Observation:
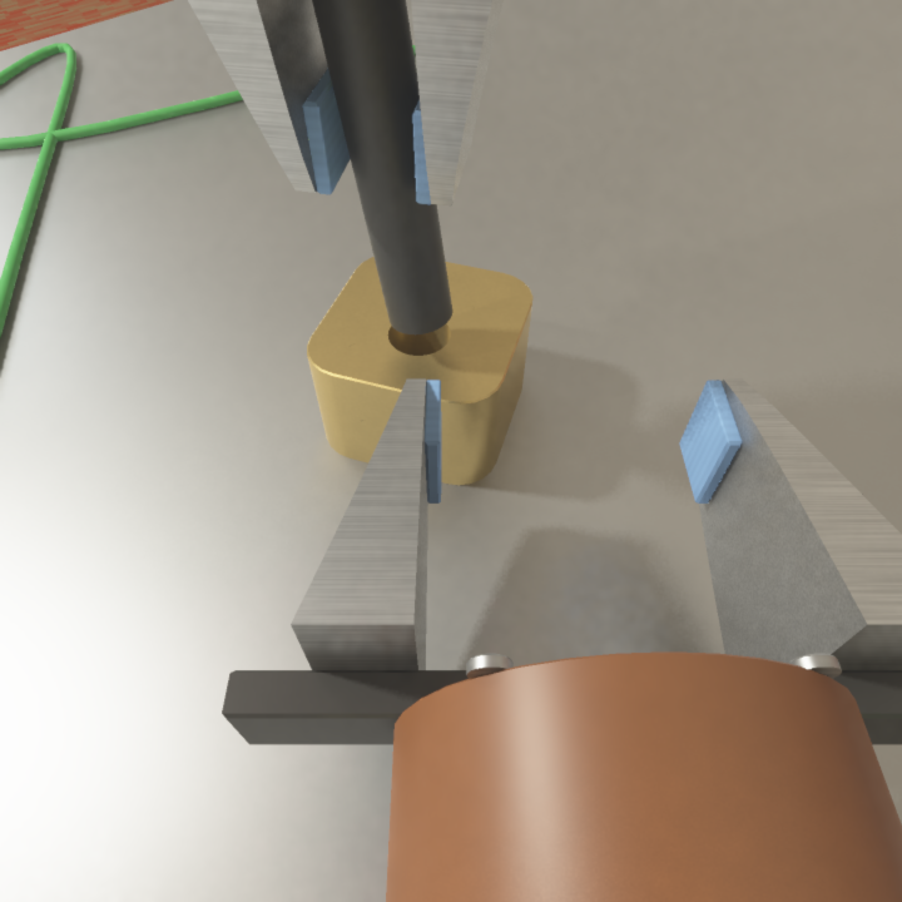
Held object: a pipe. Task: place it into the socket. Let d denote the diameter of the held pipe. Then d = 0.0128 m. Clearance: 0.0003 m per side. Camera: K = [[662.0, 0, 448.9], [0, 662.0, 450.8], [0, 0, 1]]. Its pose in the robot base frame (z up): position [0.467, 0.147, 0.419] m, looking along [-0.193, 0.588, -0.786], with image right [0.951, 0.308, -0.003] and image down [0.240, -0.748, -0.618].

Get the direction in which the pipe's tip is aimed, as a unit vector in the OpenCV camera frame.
[0.13, 0.66, 0.74]
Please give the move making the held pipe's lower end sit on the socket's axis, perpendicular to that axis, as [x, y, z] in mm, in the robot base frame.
[-1.9, 3.3, 0.0]
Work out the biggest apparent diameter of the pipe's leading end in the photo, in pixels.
64 px
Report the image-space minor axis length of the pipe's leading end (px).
38 px
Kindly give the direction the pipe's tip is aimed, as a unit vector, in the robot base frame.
[0.14, -0.02, -0.99]
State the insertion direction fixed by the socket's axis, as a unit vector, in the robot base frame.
[0.00, 0.00, -1.00]
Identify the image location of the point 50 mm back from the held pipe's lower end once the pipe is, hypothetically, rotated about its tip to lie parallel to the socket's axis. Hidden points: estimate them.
(407, 34)
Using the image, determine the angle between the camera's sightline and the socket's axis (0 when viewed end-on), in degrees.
48°
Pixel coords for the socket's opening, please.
(419, 334)
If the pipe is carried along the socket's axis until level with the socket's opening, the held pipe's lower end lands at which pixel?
(422, 346)
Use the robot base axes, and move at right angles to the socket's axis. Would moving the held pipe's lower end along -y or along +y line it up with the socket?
+y
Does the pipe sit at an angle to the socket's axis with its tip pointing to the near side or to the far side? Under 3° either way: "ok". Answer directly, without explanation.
near side
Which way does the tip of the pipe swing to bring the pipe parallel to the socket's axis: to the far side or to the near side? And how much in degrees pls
far side, 4°
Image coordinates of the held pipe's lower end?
(420, 314)
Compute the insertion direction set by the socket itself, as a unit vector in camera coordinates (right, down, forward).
[0.00, 0.62, 0.79]
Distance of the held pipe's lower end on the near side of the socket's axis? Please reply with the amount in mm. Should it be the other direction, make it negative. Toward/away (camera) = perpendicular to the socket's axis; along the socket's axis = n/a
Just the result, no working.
3.7
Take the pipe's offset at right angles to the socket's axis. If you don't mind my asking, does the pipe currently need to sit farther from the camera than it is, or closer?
farther
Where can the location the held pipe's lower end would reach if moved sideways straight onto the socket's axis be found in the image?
(417, 302)
